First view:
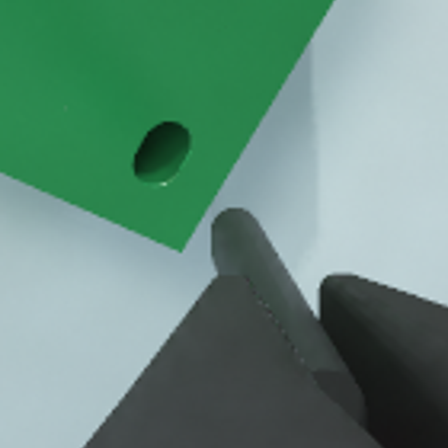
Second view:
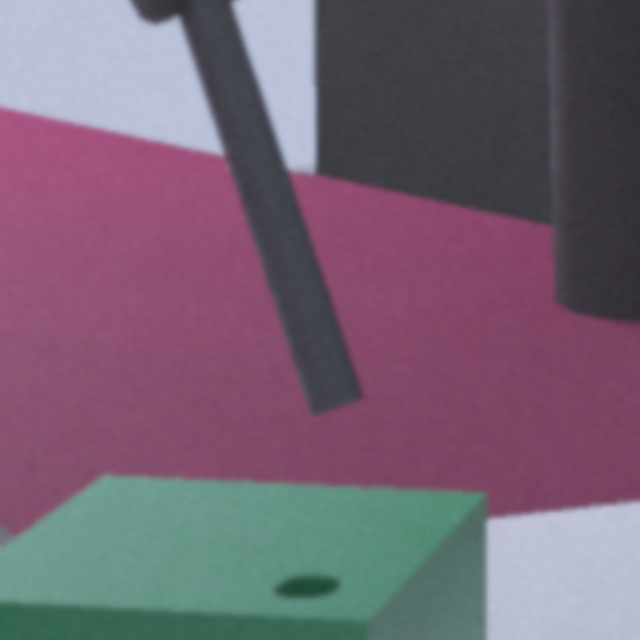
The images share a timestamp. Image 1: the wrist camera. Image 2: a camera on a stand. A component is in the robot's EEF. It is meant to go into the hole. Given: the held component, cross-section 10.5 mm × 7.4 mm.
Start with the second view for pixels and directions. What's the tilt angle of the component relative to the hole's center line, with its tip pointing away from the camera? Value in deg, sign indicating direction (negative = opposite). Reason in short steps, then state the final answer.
If it were straight, the component would be seen about 77° from end-on
It's seen about 88° from end-on
Its rear end leans 88 - 77 = 11° away from the camera, so its tip points toward the camera
Final answer: -11
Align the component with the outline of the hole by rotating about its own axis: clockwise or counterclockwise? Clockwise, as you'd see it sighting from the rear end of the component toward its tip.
Clockwise
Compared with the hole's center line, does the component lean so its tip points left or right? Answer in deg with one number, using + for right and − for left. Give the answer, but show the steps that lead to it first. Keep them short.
Tip at [337, 407]
50 mm back along its center line: [224, 68]
If it were straight, that would be at [335, 51]
The difference has a component of 111.4 px left
At about 7.18 px/mm, that's 111.4 / 7.18 = 15.5 mm
Its rear end leans asin(15.5 / 50) = 18° that way, so its tip points right
Final answer: 18
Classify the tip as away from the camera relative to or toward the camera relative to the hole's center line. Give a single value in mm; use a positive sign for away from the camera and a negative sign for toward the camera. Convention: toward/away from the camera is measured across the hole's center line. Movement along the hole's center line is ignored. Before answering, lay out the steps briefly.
The second view: tip at [337, 407], hole at [308, 586]
The first view: tip at [235, 241], hole at [162, 153]
Let g be the gap along the axis, d the offset away from the second view's camera, and s the offset to the right in the second view
s ≈ 4.4 mm
In the second view it looks 24.3 mm out along the axis: 0.96 g + 0.28 d = 24.3
In the first view it looks 0.2 mm across the axis (right is positive): 0.77 d + 0.64 s = 0.2
Solving: g = 26.3 mm, d = -3.4 mm
Final answer: -3.4
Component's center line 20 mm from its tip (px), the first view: [248, 268]
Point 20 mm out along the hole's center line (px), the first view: [201, 201]
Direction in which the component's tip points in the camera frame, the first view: [0.03, -0.13, 0.99]
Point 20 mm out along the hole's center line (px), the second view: [306, 446]
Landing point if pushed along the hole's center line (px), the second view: [339, 592]
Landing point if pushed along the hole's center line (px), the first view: [181, 175]
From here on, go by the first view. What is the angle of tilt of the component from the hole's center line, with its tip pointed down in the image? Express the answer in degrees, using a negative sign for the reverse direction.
15
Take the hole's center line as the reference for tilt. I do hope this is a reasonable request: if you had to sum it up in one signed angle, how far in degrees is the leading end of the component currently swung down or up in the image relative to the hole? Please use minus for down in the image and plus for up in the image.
-15°
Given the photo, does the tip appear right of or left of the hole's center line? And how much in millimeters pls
Right, 3.5 mm
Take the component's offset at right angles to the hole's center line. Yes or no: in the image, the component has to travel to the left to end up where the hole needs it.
Yes
